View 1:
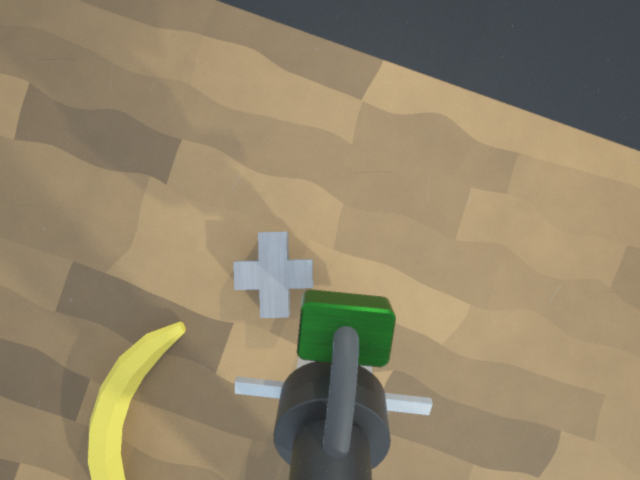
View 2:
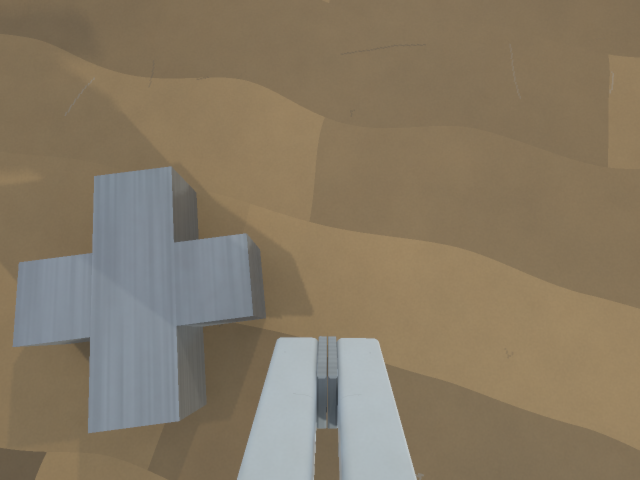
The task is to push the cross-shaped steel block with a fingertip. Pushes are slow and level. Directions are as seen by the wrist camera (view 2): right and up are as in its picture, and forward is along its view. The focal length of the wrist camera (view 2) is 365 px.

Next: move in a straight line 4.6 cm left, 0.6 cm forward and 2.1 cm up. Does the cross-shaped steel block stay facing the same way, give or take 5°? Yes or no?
No
